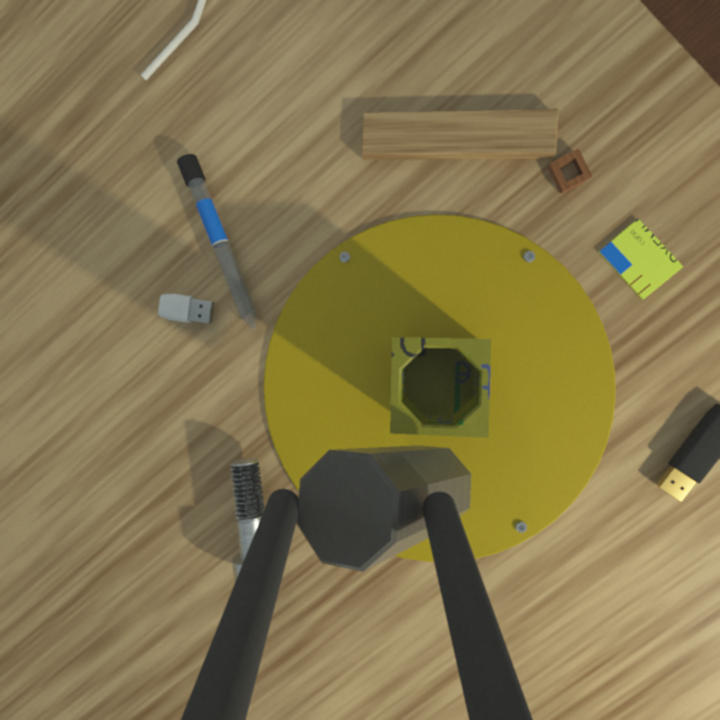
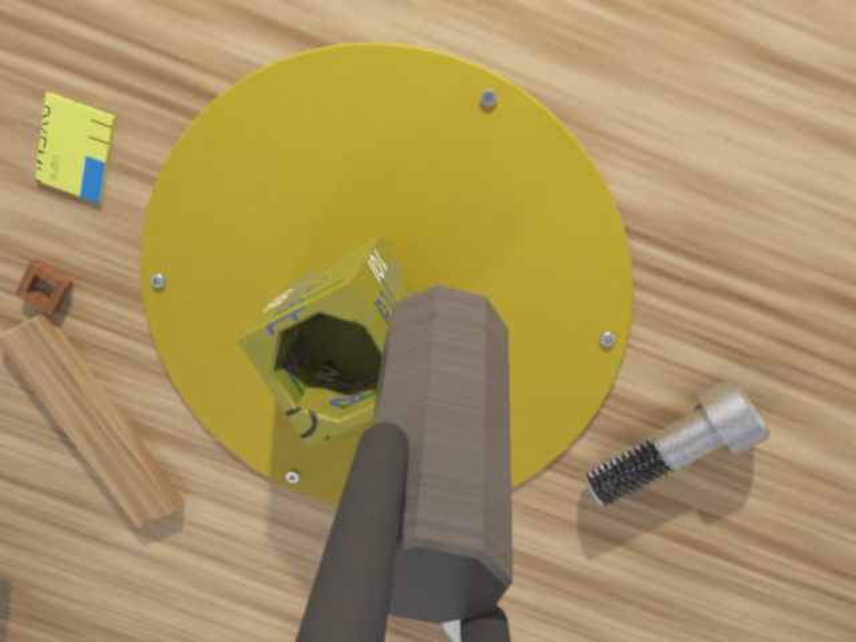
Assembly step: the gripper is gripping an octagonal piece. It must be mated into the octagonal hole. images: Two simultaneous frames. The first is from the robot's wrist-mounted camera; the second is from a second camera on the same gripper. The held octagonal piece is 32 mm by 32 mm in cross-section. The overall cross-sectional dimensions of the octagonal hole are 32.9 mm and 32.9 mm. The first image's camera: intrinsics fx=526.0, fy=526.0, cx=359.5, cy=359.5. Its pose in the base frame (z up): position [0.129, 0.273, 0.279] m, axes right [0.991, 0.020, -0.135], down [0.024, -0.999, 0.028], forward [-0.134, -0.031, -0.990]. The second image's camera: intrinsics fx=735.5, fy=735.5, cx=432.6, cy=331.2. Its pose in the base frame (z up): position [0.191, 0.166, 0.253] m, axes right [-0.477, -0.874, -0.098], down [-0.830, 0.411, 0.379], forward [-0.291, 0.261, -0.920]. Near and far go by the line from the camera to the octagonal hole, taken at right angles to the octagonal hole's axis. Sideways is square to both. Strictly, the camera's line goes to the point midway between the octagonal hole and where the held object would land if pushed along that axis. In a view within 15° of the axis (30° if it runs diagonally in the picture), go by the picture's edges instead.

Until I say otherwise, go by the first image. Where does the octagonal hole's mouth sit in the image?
(439, 387)
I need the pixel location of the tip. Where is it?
(432, 485)
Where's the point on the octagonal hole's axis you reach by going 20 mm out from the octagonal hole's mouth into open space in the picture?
(440, 391)
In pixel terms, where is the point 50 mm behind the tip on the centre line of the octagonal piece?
(383, 499)
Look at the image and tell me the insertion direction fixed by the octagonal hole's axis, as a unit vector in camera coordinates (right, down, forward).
[0.14, -0.03, 0.99]
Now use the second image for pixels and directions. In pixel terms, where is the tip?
(446, 329)
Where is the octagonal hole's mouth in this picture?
(328, 369)
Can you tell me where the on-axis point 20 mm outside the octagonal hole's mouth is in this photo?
(312, 399)
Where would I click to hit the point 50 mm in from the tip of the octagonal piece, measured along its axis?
(435, 477)
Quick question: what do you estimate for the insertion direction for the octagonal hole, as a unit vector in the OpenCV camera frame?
[0.10, -0.38, 0.92]
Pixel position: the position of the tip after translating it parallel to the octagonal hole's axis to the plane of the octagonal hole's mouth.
(448, 319)
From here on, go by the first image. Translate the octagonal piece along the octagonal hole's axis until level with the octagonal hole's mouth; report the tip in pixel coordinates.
(432, 481)
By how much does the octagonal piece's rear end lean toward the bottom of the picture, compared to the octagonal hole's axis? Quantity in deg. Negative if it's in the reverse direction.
-9
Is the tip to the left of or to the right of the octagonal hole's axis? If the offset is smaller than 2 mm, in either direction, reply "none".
left
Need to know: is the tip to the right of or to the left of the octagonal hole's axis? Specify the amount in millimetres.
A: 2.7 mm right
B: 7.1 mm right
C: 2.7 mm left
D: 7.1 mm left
C
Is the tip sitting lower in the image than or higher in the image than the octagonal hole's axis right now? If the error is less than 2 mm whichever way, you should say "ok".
lower
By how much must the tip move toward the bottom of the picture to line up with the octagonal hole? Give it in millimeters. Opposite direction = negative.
-40.0
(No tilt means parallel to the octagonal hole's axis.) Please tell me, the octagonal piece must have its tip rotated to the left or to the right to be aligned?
To the left.
